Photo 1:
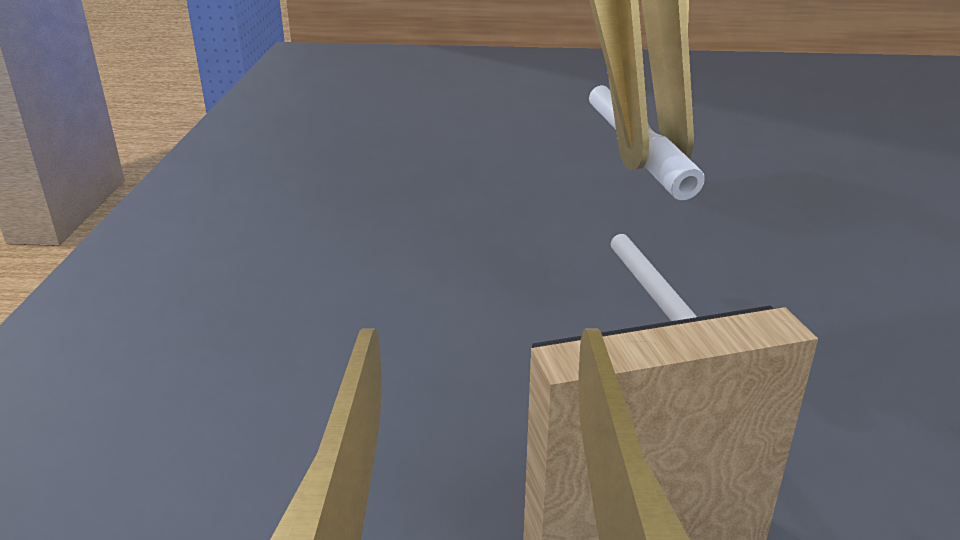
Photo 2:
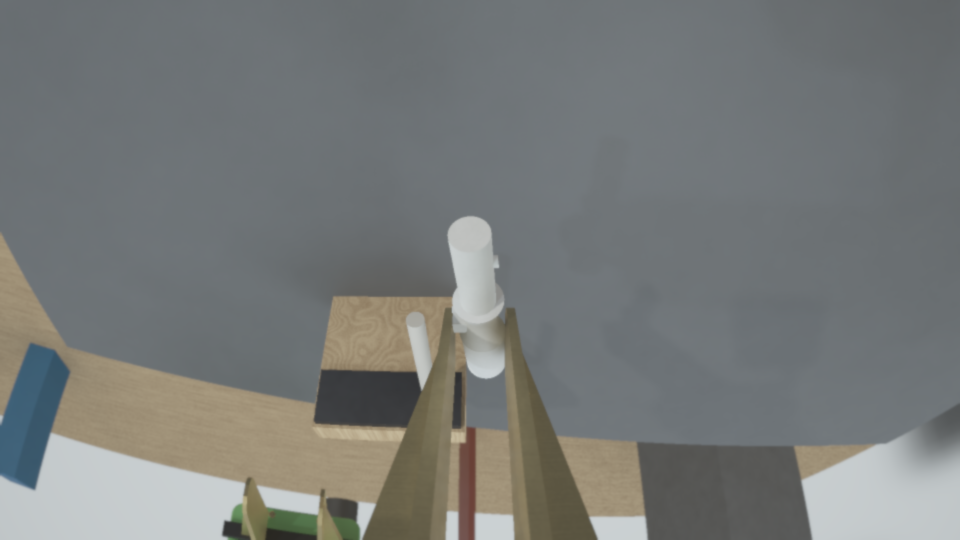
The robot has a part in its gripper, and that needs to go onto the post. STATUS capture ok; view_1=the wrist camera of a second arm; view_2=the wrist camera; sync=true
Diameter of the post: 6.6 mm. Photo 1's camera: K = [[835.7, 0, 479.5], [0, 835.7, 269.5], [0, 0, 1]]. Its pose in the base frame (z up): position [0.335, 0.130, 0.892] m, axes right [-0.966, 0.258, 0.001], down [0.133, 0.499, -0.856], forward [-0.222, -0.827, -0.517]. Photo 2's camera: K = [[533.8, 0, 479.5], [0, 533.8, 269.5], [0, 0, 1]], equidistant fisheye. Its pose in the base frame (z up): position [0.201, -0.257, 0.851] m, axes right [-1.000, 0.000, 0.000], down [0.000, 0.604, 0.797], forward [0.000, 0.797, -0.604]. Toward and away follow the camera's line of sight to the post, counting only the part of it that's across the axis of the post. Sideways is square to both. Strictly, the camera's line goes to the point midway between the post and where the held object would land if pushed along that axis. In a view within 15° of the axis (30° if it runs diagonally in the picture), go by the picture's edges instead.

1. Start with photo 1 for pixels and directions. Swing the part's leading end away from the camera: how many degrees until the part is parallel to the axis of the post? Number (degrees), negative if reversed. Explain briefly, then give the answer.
Leading end at (688, 184)
50 mm back along its center line: (623, 119)
If it were straight, that would be at (628, 131)
The difference has a component of 12.9 px closer to the camera
At about 2.18 px/mm, that's 12.9 / 2.18 = 5.9 mm
Its back end leans asin(5.9 / 50) = 7° that way, so its leading end points farther from the camera
So: -7
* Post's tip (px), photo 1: (619, 242)
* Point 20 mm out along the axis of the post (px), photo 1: (597, 216)
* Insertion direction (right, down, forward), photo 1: [0.26, 0.50, -0.83]
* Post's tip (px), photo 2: (415, 319)
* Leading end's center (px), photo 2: (486, 360)
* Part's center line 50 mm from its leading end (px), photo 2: (476, 285)
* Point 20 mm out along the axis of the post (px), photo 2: (408, 286)
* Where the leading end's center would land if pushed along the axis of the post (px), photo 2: (486, 364)
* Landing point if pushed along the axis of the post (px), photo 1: (692, 188)
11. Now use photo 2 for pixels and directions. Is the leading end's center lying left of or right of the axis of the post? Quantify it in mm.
Right, 22.7 mm
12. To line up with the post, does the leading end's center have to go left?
Yes
